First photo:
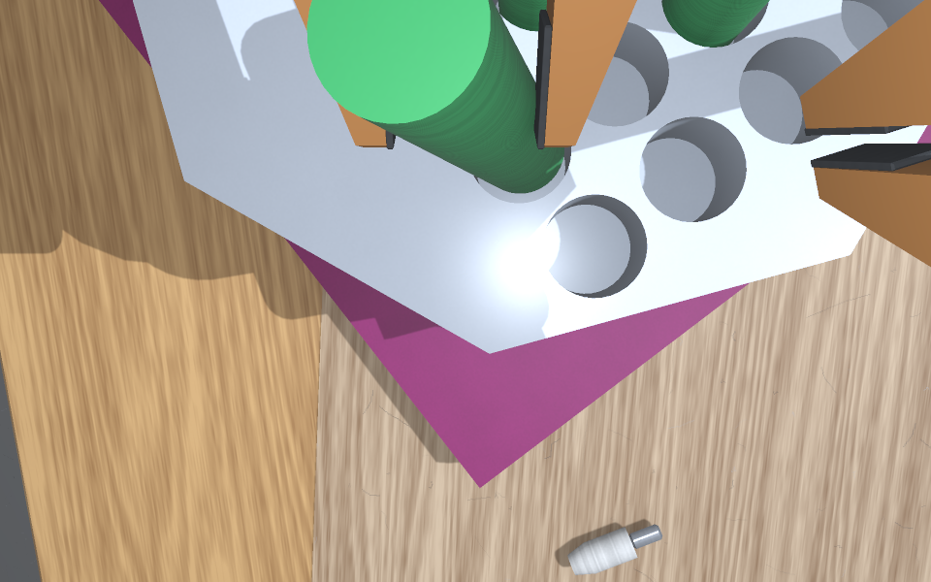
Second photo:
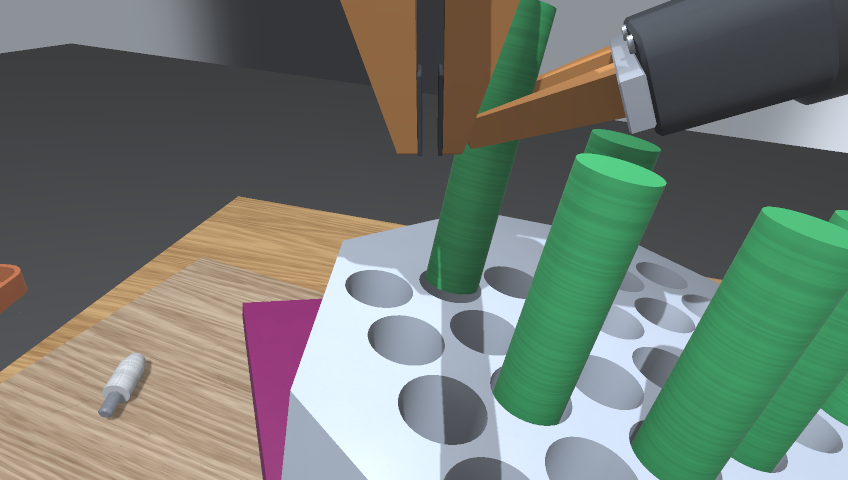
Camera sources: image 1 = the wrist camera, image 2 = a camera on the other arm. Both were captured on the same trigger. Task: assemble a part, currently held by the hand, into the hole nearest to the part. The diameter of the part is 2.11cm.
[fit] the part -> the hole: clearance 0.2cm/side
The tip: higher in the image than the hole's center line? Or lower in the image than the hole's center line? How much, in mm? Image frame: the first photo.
0 mm
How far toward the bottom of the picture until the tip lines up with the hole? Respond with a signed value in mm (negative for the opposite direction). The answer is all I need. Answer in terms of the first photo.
0
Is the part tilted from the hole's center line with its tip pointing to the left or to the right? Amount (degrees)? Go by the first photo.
Right, 7°
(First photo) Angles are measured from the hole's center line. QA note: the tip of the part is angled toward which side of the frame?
Right
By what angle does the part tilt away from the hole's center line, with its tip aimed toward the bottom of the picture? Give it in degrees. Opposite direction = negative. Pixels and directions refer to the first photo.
-1
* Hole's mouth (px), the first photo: [519, 151]
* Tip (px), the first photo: [520, 149]
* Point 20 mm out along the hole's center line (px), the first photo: [518, 137]
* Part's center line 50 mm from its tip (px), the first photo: [482, 111]
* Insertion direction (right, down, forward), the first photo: [0.08, -0.03, 1.00]
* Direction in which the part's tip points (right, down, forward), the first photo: [0.21, -0.05, 0.98]
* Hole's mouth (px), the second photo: [450, 284]
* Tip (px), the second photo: [451, 282]
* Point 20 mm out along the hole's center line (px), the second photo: [462, 239]
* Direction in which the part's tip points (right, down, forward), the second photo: [-0.22, 0.92, 0.33]
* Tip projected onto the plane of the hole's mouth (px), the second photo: [450, 285]
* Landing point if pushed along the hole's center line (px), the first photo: [520, 150]
